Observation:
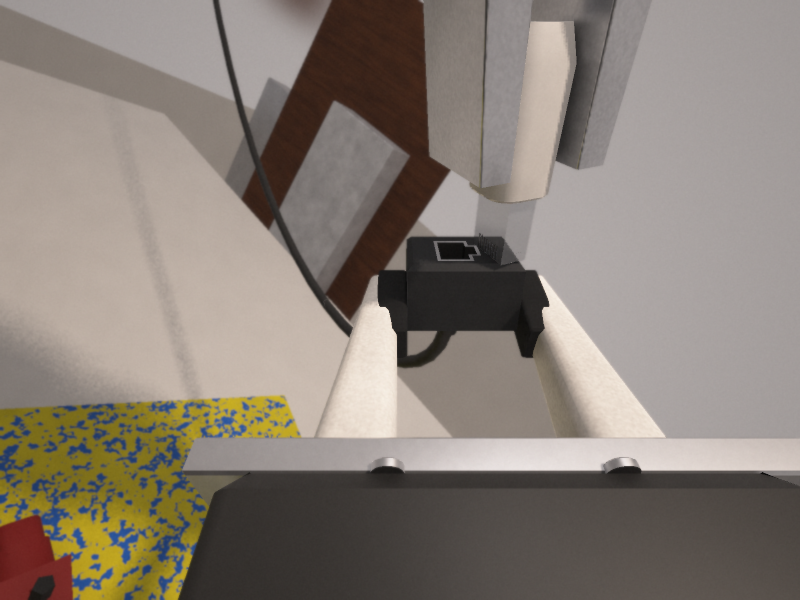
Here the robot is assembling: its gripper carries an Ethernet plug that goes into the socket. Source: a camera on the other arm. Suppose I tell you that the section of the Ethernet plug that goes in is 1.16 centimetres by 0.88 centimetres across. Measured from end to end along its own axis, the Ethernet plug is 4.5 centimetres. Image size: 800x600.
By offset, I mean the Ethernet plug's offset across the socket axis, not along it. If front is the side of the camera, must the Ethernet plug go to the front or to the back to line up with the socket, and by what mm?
To the back, 1.2 mm.

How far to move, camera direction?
1.2 mm away from the camera.

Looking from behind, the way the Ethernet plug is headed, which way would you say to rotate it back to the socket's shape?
Clockwise.

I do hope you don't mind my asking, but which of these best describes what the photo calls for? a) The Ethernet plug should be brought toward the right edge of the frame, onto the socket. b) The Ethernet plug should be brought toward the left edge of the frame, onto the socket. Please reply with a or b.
b

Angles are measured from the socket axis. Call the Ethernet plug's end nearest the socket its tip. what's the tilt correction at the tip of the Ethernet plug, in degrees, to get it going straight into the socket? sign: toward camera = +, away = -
+7°

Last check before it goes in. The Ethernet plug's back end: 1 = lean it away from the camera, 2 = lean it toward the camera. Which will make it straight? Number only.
1

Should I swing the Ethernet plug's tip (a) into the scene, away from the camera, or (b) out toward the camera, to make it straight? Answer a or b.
b
